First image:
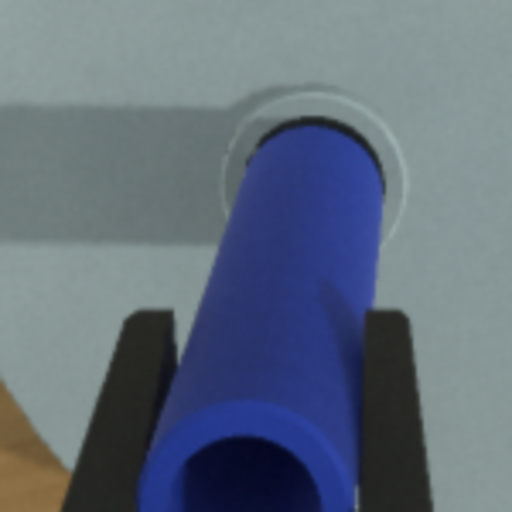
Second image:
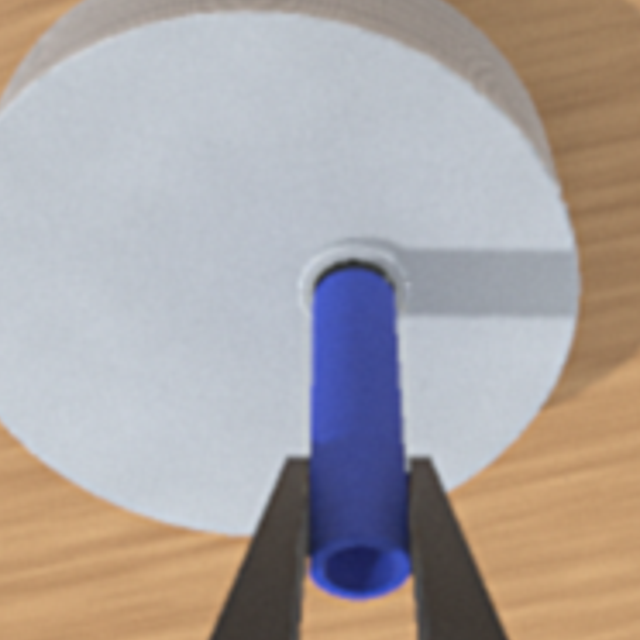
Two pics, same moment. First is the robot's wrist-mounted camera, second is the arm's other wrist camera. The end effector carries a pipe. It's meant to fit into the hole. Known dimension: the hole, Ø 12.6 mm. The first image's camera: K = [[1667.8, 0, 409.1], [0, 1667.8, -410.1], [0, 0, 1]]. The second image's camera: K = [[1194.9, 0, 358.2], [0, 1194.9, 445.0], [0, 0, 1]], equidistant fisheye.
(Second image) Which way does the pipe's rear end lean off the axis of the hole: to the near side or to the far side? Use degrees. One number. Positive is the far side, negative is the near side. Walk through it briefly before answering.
Tip at [354, 303]
50 mm back along its center line: [360, 569]
If it were straight, that would be at [356, 557]
The difference has a component of 12.3 px to the far side
At about 5.7 px/mm, that's 12.3 / 5.7 = 2.2 mm
Its rear end leans asin(2.2 / 50) = 3° that way, so its tip points to the near side
Answer: 3

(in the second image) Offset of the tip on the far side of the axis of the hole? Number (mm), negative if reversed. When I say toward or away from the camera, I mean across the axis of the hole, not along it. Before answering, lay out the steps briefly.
The second image: tip at [354, 303], hole at [354, 293]
The first image: tip at [311, 198], hole at [313, 186]
Let g be the gap along the axis, d the offset away from the second image's camera, and s the offset to the right in the second image
s ≈ 0.0 mm
In the second image it looks 1.5 mm out along the axis: 0.58 g + 0.82 d = 1.5
In the first image it looks 1.0 mm out along the axis: 0.37 g - 0.92 d + 0.16 s = 1.0
Solving: g = 2.6 mm, d = 0.0 mm
Answer: 0.0

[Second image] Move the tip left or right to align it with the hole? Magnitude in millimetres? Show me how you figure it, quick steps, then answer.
Tip at [354, 303], hole at [354, 293]
Gap along the axis ≈ 2.6 mm
Pushed straight in, it lands at [354, 293]
Its miss has a component of 0.1 px right
Scale that way ≈ 6.73 px/mm
Offset = 0.1 / 6.73 = 0.0 mm
Answer: 0.0 mm
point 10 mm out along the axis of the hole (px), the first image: [305, 234]
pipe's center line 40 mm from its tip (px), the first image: [262, 426]
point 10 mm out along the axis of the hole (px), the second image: [354, 334]
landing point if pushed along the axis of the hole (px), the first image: [313, 187]
